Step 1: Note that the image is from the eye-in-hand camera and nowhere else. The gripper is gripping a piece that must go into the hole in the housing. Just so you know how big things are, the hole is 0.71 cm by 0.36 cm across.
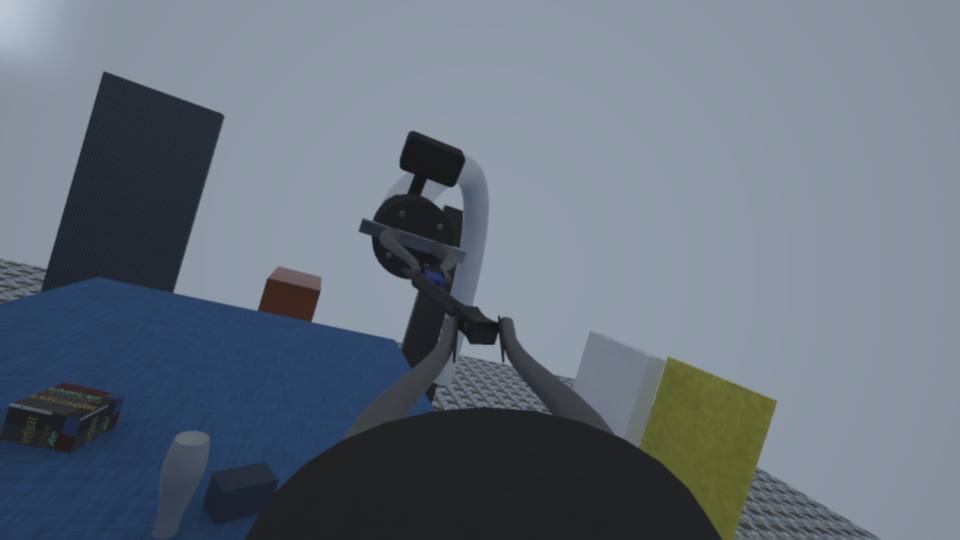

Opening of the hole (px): (434, 285)
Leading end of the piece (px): (406, 270)
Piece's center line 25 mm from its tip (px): (426, 287)
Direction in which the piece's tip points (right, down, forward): [-0.53, -0.30, 0.79]
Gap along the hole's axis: 25.9 mm
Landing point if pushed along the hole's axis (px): (402, 258)
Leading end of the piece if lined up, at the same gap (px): (441, 300)
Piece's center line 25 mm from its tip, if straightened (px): (410, 285)
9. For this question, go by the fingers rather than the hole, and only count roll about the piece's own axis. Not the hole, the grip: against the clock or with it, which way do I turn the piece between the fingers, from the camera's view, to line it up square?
against
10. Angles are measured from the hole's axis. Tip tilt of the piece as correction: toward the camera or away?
As correction, the tip should be tilted 9° away from the camera.
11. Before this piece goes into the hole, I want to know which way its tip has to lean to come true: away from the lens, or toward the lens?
Away from the lens
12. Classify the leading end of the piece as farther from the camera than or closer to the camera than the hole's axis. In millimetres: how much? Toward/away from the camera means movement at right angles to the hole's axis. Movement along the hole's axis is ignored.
23.1 mm closer
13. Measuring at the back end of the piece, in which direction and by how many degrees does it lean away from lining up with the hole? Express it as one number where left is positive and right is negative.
-15°
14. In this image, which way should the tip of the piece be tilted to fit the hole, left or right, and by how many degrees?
Right, 15 degrees
